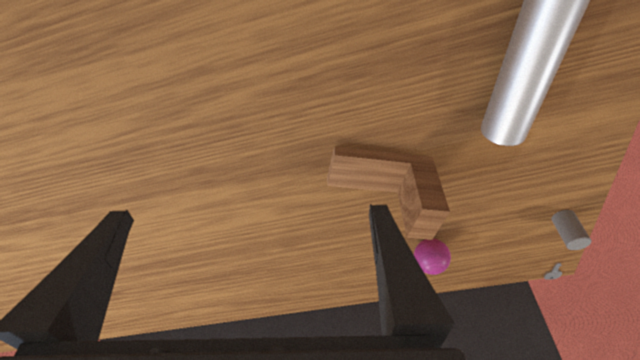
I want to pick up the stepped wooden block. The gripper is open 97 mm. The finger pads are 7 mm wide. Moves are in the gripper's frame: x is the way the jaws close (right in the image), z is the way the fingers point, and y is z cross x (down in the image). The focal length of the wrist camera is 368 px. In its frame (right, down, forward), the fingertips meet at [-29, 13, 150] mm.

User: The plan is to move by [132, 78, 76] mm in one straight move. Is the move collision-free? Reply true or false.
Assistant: true

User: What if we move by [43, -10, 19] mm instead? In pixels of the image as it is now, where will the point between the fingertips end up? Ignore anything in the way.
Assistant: [352, 159]

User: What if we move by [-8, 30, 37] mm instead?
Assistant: [253, 192]

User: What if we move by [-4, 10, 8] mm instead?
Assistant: [246, 212]
